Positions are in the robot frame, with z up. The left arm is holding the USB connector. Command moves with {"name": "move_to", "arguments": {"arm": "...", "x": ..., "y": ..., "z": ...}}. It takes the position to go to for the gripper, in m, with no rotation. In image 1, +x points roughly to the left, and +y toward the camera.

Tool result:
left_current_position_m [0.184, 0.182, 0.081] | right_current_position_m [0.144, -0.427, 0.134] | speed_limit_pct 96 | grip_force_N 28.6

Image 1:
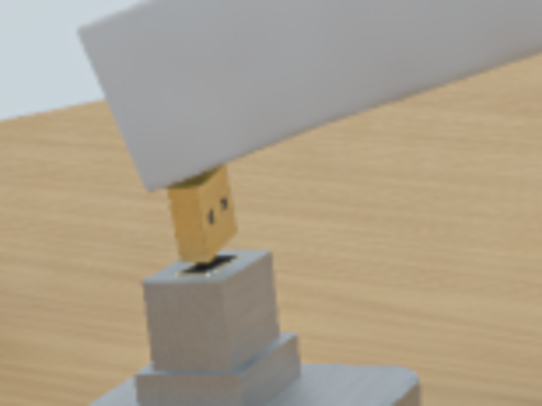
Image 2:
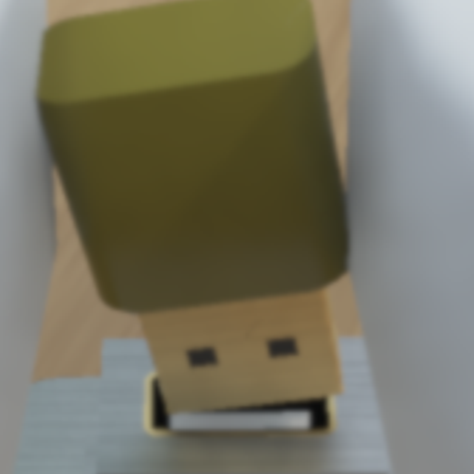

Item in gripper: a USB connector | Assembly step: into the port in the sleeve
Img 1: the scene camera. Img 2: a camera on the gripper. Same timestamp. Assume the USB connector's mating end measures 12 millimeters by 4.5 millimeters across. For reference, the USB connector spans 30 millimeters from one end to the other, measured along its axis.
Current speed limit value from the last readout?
96%
